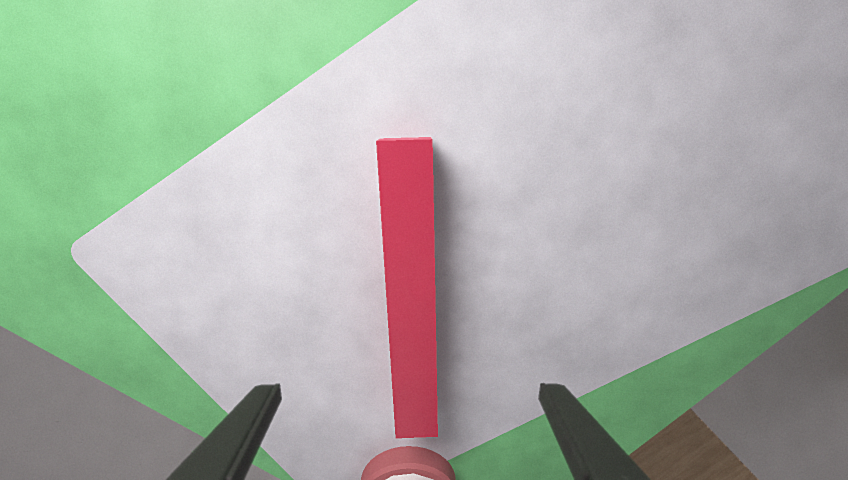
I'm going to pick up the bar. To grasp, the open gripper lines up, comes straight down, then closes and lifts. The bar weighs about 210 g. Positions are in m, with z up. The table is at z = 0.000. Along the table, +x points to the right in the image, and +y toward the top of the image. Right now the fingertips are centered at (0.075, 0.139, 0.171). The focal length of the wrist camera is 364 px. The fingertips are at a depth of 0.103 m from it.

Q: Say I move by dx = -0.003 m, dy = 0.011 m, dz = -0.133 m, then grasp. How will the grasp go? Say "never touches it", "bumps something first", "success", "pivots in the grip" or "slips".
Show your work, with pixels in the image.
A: Open fingertips: (349, 223) and (466, 224)
Their height above the table: 0.037 m
Way in: clear.
Between the pads: nothing. They close 0.008 m short of it.
Answer: never touches it

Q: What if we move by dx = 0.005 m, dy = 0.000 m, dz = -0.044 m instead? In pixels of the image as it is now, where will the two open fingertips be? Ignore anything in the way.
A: (333, 311) and (515, 312)

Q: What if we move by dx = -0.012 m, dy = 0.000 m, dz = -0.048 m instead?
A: (292, 307) and (471, 308)
